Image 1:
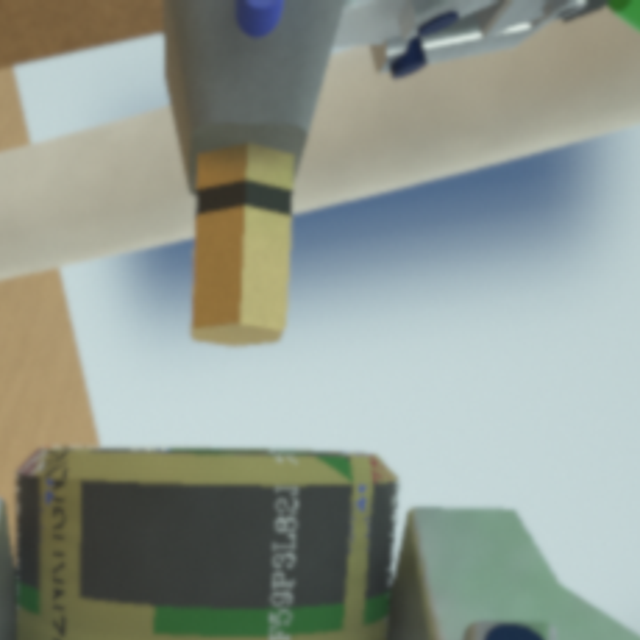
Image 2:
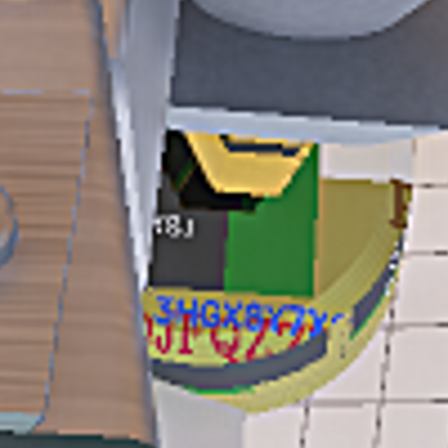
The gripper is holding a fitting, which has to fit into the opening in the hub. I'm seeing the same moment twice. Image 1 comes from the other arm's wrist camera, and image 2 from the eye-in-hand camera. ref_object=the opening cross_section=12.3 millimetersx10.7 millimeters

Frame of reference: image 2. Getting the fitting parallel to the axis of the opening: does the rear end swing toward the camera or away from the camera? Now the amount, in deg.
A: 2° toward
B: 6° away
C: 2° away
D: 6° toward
C

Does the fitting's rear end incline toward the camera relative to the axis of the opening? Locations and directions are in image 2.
yes

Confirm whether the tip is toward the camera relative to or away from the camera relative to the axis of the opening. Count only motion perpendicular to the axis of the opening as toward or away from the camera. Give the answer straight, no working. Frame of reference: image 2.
toward

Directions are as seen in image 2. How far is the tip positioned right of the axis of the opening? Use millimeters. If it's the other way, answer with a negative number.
2.3

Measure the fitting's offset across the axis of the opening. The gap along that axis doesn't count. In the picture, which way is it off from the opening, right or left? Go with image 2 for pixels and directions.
right

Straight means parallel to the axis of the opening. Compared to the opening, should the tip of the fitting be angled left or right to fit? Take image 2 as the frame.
Right.

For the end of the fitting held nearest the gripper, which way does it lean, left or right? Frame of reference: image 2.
right
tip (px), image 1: (237, 335)
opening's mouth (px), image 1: (203, 450)
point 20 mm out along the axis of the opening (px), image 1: (210, 235)
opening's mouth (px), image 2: (223, 152)
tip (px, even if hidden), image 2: (248, 142)
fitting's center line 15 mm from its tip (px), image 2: (270, 77)
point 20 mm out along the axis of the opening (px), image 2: (211, 67)
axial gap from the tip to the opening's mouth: 11.2 mm
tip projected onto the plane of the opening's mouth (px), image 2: (252, 185)
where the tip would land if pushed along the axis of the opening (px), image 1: (232, 450)

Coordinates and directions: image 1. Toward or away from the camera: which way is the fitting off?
Away from the camera

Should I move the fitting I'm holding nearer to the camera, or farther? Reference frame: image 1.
I should move it nearer.
